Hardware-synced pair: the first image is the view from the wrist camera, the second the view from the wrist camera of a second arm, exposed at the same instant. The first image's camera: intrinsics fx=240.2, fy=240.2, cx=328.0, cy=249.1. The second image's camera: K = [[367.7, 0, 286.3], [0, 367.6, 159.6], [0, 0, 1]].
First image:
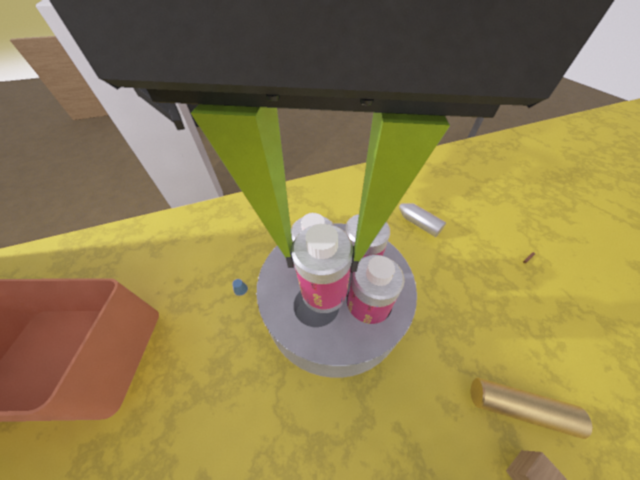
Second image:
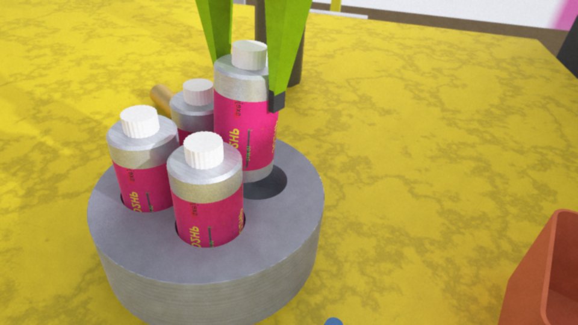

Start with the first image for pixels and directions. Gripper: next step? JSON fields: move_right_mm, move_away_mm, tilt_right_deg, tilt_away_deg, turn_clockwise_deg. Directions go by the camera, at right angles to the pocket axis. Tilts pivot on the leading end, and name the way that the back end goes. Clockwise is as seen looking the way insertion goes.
{"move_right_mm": -8.2, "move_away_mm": -7.2, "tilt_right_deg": 1, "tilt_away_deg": 4, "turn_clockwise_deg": 0}
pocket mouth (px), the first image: (316, 304)
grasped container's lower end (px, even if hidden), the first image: (324, 291)
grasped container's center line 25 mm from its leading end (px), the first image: (323, 281)
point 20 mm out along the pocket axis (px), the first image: (316, 295)
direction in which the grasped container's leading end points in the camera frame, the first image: [0.00, 0.55, 0.83]
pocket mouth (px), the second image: (257, 179)
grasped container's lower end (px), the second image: (243, 166)
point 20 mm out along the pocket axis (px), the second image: (257, 159)
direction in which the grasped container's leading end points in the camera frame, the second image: [-0.11, 0.82, 0.56]
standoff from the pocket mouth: 13.5 mm
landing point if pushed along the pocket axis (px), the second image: (243, 179)
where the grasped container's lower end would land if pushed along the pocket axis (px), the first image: (324, 297)
